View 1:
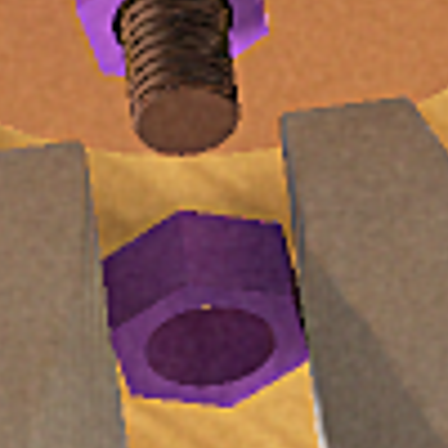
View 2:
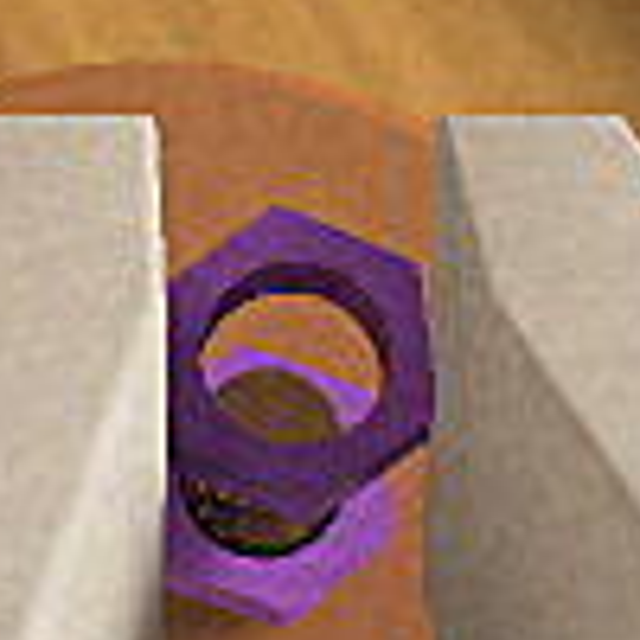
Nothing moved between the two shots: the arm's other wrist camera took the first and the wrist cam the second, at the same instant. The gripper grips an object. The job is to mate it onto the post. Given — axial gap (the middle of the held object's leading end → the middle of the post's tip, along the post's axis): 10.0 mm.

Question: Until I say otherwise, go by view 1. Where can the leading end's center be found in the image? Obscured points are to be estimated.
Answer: (200, 269)

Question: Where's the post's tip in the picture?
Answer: (186, 122)

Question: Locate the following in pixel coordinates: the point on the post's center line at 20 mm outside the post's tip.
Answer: (225, 421)

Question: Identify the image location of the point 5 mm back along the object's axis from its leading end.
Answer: (209, 345)

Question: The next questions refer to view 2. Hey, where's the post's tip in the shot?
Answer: (270, 440)

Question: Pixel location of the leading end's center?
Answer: (289, 382)

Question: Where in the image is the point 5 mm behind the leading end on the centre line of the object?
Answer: (295, 353)

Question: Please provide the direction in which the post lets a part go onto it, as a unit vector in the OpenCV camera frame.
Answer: [0.00, 0.22, 0.98]

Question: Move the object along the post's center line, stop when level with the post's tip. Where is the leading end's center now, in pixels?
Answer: (278, 435)

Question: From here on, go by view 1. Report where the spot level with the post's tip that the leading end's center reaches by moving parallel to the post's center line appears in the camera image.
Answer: (181, 125)

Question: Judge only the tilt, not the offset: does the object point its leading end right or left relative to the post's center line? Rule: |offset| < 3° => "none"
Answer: none
